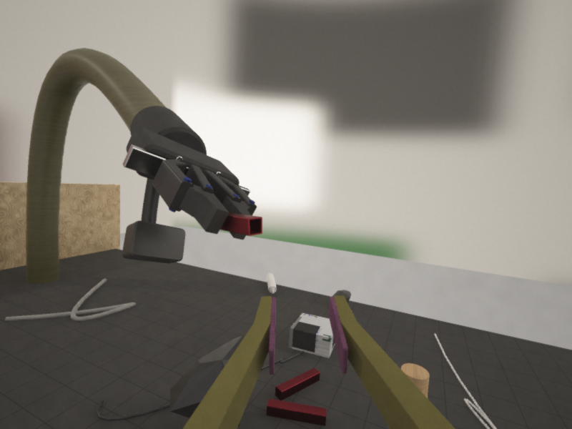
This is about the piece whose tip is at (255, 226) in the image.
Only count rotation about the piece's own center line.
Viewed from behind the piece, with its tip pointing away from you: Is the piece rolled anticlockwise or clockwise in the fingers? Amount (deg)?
Clockwise, 18 deg
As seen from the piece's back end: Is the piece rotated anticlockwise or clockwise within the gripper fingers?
Clockwise
